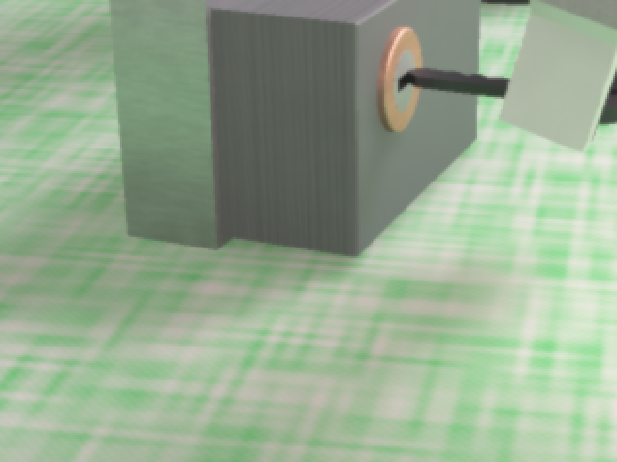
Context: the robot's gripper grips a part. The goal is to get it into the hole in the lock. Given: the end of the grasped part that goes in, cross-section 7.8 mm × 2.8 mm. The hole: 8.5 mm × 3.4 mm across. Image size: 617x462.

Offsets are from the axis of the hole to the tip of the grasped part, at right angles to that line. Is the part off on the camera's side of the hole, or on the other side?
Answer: the other side

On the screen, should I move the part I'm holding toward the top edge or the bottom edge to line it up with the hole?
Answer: bottom

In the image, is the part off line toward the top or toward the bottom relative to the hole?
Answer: Toward the top
